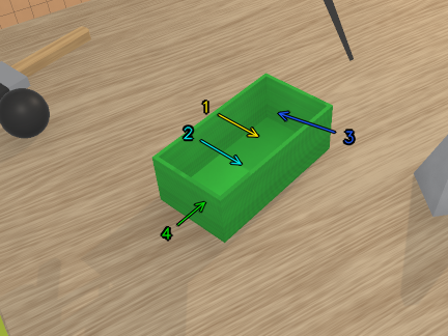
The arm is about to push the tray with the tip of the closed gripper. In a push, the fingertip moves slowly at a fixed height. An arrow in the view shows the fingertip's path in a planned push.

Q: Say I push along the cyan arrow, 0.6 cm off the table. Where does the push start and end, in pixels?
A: From (201, 140) to (240, 163)

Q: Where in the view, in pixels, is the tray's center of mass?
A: (246, 157)

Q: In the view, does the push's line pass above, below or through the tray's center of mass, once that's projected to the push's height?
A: Through it

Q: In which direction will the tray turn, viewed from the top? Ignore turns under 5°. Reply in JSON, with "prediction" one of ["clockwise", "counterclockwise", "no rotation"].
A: {"prediction": "no rotation"}
